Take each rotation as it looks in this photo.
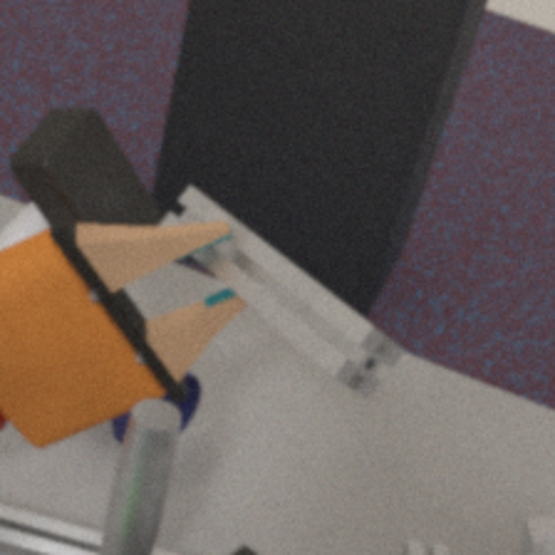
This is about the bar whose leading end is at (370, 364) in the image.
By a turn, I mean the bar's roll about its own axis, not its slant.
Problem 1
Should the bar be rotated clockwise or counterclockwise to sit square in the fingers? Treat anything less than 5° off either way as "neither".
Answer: Clockwise
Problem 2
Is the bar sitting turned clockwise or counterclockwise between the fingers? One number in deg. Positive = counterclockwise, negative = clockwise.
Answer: 18
